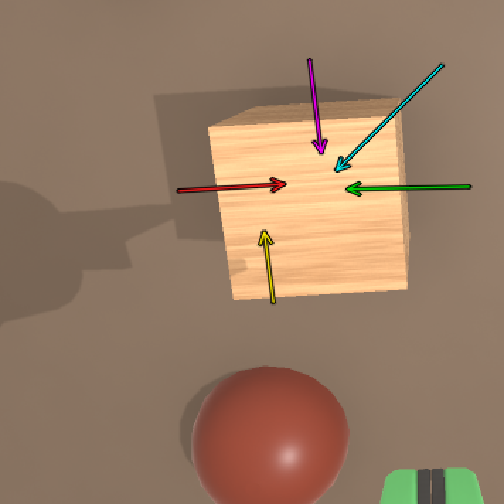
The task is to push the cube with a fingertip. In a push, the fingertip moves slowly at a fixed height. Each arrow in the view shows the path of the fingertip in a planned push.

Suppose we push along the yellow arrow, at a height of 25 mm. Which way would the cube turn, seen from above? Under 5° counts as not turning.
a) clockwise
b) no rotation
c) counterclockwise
a

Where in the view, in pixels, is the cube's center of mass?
(324, 189)

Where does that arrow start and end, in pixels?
From (273, 302) to (264, 232)
